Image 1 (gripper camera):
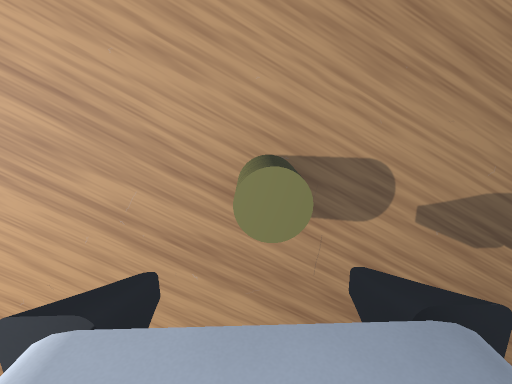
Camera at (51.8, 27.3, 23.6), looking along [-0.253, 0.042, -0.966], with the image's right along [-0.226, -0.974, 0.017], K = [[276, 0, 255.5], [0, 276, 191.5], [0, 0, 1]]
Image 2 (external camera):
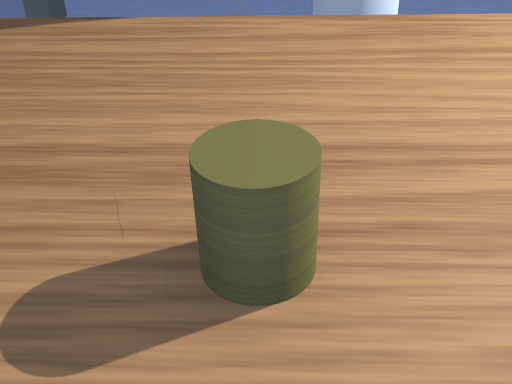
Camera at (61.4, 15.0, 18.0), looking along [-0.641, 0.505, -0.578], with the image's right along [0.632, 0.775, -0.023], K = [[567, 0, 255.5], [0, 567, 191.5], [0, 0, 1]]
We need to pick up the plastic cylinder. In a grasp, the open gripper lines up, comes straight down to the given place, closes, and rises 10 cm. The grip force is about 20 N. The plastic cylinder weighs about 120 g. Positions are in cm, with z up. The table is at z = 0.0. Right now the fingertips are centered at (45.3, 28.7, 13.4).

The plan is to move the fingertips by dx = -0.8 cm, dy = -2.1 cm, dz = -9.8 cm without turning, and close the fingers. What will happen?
It's held firmly, and lifts cleanly.

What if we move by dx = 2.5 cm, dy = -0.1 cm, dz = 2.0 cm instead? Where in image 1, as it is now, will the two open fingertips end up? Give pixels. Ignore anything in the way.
(118, 256) and (362, 250)

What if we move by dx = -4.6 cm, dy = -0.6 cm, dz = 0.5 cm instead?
(202, 379) and (381, 373)

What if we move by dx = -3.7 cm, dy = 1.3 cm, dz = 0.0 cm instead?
(157, 360) and (333, 355)

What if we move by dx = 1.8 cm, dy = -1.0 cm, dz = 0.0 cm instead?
(169, 241) and (367, 236)

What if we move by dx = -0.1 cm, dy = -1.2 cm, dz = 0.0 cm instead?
(187, 280) and (377, 275)

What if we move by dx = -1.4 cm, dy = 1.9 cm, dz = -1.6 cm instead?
(141, 298) and (304, 294)

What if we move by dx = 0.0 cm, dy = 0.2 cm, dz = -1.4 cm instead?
(165, 268) and (335, 264)

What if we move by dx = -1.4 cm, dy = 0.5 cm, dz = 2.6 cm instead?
(133, 369) and (366, 362)
